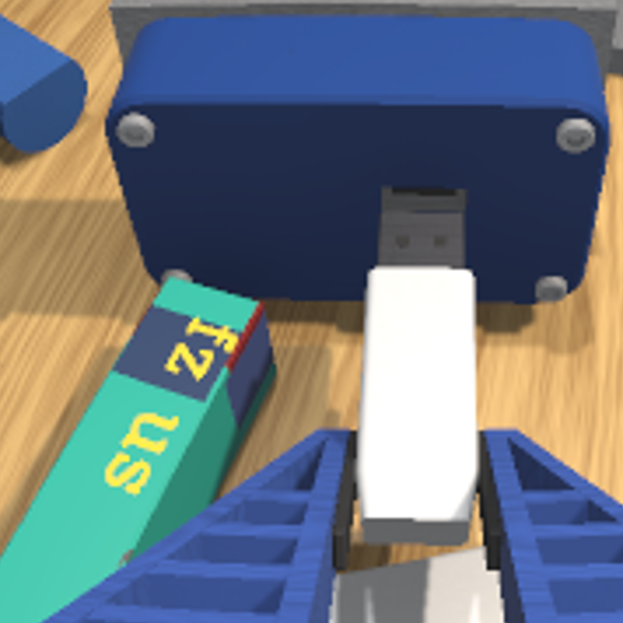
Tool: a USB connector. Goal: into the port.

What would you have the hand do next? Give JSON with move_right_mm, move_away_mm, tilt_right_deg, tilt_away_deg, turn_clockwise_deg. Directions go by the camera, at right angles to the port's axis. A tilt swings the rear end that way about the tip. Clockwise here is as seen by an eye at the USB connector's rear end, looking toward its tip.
{"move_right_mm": 0.2, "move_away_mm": -0.1, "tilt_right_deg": 0, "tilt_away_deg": 0, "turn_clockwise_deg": 0}

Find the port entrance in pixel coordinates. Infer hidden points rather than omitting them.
x=423, y=200

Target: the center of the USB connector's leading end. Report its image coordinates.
x=421, y=222

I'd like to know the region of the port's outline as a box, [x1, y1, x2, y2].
[380, 187, 467, 212]

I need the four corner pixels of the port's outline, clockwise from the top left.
x=380, y=187, x=467, y=188, x=465, y=212, x=381, y=211

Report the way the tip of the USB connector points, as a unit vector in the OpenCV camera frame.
[0.02, -0.72, 0.69]

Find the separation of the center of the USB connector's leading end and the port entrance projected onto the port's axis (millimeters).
4.3 mm

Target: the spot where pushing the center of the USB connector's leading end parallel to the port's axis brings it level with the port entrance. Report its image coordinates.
x=422, y=200
